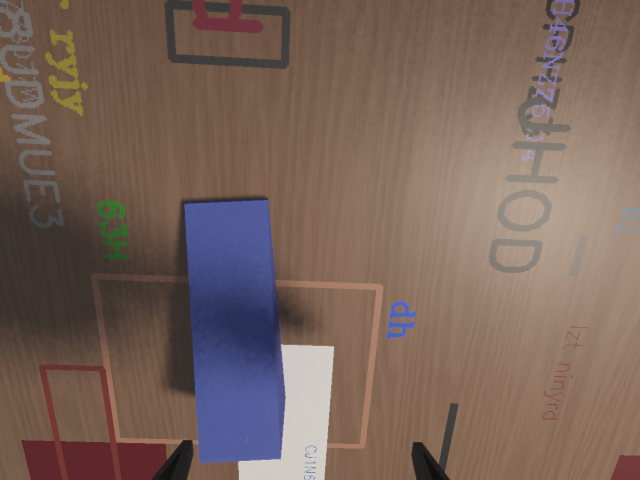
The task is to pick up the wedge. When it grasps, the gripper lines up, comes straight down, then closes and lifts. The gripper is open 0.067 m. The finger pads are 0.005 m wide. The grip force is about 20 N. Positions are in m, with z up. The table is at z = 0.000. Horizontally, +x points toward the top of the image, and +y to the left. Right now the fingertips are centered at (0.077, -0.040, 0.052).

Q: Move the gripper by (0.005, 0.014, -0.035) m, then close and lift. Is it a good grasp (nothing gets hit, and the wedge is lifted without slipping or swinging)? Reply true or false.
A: true
